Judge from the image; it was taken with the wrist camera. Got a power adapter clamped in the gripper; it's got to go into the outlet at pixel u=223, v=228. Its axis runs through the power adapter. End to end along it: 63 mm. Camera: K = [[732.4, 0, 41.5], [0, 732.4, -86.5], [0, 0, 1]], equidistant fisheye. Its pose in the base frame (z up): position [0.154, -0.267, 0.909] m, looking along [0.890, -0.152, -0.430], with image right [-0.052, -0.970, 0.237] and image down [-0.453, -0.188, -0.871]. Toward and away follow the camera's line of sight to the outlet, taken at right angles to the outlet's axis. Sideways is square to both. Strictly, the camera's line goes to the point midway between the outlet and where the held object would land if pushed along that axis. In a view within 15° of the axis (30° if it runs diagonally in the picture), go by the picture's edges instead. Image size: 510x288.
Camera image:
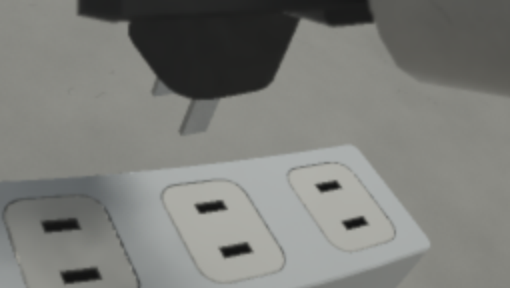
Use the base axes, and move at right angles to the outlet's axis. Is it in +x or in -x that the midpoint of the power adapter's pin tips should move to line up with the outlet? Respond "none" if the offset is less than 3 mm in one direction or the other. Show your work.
Move right ≈ 21.0 mm, along [-0.53, -0.85, 0.00]
Move away from the camera ≈ -8.3 mm, along [0.85, -0.53, 0.00]
x: 21.0 × -0.53 + -8.3 × 0.85 = -18.2 mm
So: -x

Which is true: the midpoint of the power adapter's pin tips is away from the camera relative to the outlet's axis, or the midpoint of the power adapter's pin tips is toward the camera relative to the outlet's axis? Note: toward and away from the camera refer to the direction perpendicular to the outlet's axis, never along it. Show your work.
Tip at (177, 112), outlet at (223, 228)
Gap along the axis ≈ 16.4 mm
Pushed straight in, it lands at (153, 164)
Its miss has a component of 24.6 px away from the camera
Scale that way ≈ 2.98 px/mm
Offset = 24.6 / 2.98 = 8.3 mm
So: Away

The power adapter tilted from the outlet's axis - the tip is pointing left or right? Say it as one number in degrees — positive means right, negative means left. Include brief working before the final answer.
Tip at (177, 112)
20 mm back along its center line: (205, 40)
If it were straight, that would be at (210, 40)
The difference has a component of 4.0 px left
At about 4.88 px/mm, that's 4.0 / 4.88 = 0.8 mm
Its tail end leans asin(0.8 / 20) = 2° that way, so its tip points right
So: 2

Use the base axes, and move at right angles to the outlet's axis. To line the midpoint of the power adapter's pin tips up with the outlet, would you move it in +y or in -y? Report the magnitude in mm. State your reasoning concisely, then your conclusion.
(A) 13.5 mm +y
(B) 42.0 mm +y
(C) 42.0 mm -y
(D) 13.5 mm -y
Move right ≈ 21.0 mm, along [-0.53, -0.85, 0.00]
Move away from the camera ≈ -8.3 mm, along [0.85, -0.53, 0.00]
y: 21.0 × -0.85 + -8.3 × -0.53 = -13.5 mm
So: D

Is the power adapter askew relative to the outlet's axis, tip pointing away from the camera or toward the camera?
Away

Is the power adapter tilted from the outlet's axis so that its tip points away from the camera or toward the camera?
Away

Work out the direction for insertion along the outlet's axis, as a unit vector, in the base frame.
[0.00, 0.00, -1.00]

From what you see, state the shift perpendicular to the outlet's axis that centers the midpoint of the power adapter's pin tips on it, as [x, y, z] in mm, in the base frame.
[-18.1, -13.4, 0.0]
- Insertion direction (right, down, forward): [-0.24, 0.87, 0.43]
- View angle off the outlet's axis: 47°
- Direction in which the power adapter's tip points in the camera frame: [-0.18, 0.87, 0.45]
